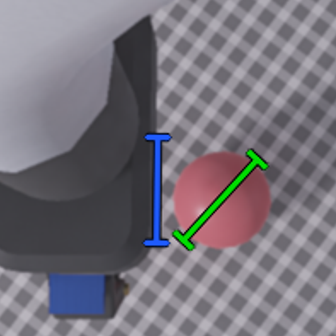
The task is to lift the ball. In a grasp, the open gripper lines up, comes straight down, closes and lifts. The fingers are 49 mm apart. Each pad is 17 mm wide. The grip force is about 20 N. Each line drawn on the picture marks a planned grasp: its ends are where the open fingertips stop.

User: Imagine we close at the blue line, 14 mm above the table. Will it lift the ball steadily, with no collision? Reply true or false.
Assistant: false
